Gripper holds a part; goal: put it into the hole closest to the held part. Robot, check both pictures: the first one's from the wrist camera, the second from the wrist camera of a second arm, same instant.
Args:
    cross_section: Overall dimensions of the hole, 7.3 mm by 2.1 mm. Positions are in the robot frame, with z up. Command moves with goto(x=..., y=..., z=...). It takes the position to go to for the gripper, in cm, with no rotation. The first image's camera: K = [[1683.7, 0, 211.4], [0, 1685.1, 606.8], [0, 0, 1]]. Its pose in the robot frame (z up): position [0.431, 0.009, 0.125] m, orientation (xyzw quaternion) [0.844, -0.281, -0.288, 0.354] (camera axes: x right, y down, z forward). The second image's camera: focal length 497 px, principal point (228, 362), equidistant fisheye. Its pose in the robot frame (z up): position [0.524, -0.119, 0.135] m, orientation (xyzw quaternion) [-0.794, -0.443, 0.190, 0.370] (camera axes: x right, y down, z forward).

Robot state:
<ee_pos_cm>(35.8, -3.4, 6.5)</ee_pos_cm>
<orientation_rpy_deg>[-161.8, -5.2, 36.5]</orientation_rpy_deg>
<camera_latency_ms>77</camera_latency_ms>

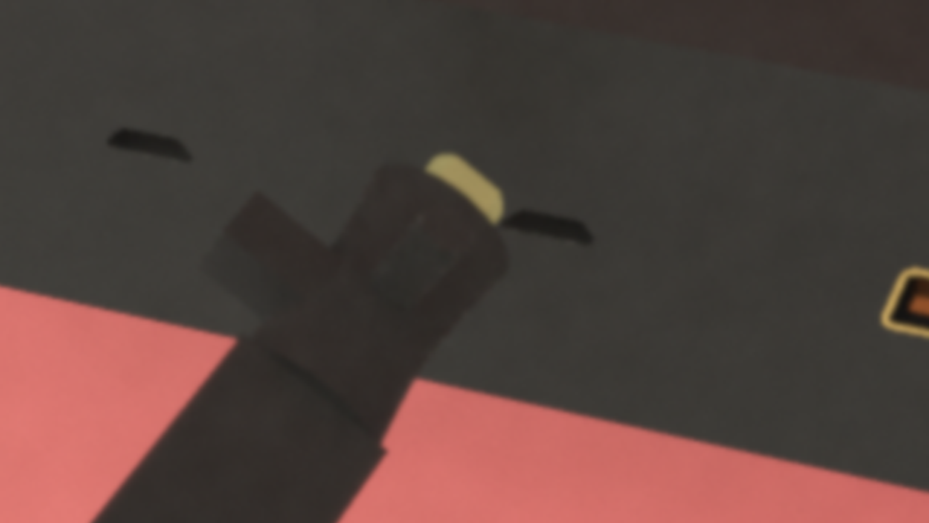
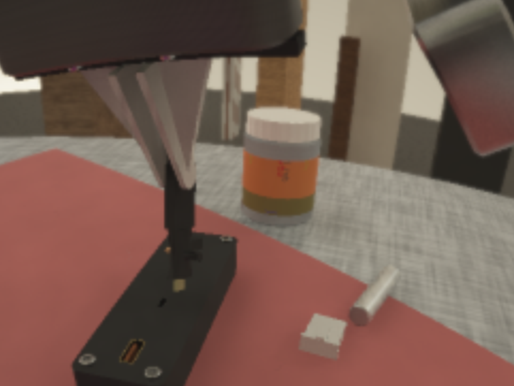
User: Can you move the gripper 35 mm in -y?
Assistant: goto(x=35.8, y=-6.9, z=6.5)
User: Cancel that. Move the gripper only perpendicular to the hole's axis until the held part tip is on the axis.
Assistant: goto(x=35.8, y=-4.3, z=6.5)
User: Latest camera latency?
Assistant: 77 ms
